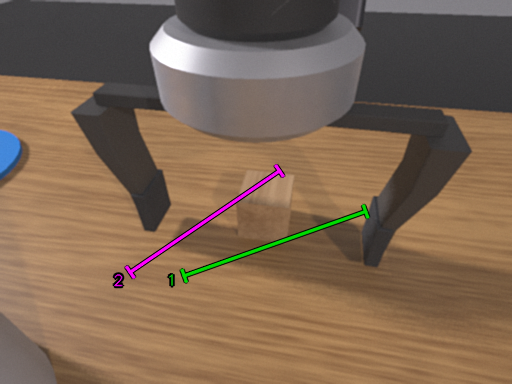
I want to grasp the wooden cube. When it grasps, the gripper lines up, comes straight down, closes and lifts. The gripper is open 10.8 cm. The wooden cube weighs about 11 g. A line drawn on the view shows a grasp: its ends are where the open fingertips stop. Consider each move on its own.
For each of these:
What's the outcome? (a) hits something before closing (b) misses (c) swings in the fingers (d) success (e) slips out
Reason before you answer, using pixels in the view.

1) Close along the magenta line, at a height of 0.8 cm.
Open fingertips: (130, 272) and (279, 170)
Way in: clear.
The fingers overlap it by 1.8 cm from their tips.
They meet a corner or a slope.
That's too steep for friction to hold.
Answer: e

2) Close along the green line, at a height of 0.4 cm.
Open fingertips: (184, 275) and (365, 211)
Way in: clear.
The fingers overlap it by 2.3 cm from their tips.
They meet a corner or a slope.
That's too steep for friction to hold.
Answer: e
